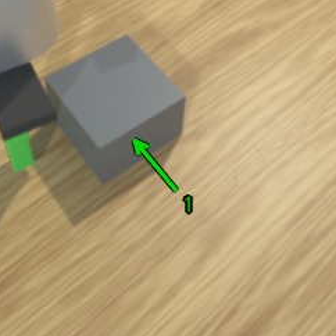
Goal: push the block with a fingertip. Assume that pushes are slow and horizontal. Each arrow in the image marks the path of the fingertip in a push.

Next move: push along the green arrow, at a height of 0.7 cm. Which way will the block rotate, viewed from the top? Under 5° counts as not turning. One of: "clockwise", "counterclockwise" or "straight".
straight
